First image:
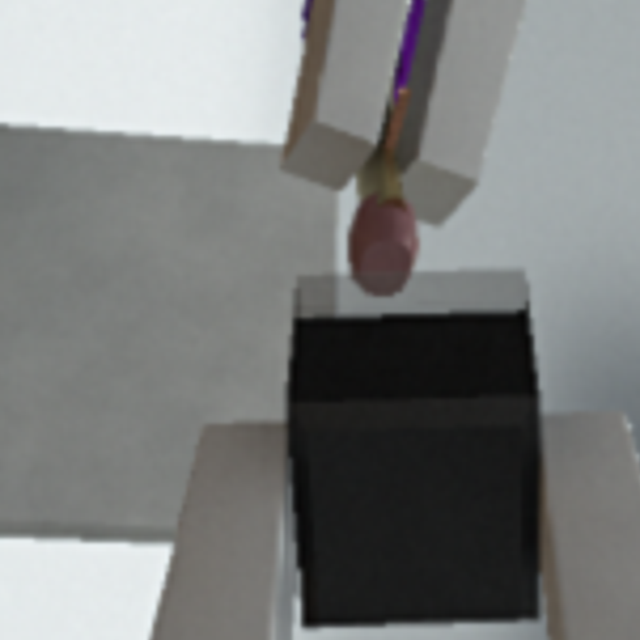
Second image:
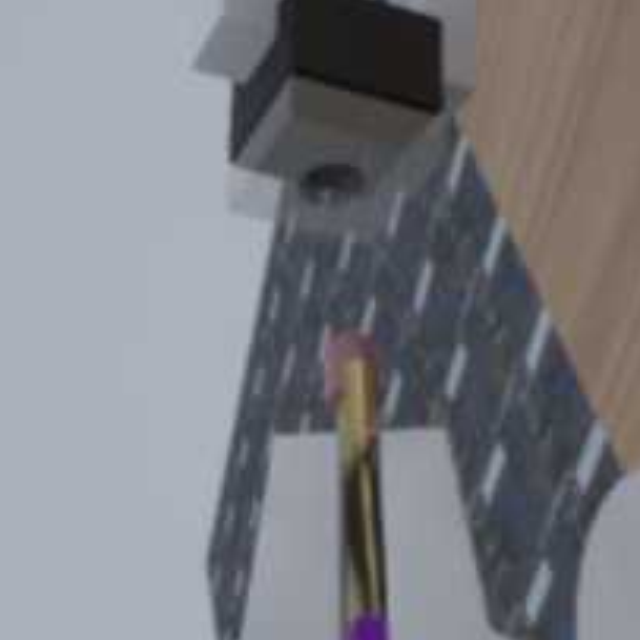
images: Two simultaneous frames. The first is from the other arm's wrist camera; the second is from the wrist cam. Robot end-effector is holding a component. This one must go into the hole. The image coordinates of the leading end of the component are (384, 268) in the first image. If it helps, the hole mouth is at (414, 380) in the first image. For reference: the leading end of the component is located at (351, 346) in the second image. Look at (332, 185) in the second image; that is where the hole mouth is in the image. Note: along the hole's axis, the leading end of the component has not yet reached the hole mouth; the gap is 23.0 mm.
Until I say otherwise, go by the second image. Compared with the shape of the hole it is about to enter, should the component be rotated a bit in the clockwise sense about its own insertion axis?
Yes
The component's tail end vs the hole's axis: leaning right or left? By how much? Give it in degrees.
Right, 4.0°
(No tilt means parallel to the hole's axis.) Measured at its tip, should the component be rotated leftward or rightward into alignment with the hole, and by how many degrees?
Rightward, 4.0°
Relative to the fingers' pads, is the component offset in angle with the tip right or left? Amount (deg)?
Left, 1.8°
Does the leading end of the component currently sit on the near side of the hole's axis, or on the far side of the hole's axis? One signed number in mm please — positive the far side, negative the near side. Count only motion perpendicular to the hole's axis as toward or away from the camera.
1.3
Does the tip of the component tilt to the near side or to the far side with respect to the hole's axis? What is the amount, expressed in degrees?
Far side, 2.5°
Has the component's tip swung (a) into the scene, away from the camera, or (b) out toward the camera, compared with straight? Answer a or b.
a
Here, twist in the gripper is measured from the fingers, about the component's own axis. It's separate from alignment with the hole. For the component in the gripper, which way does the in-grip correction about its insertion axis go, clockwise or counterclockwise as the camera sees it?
counterclockwise
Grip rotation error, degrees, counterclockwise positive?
-8.5°
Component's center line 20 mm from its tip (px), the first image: (377, 175)
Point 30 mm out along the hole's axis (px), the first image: (412, 236)
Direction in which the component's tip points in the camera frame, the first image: [0.07, 0.55, -0.83]
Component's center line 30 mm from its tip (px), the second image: (367, 571)
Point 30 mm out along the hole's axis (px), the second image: (328, 392)
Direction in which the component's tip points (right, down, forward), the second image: [-0.09, -0.88, 0.47]
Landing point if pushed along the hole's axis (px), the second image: (352, 191)
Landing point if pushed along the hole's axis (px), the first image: (383, 382)
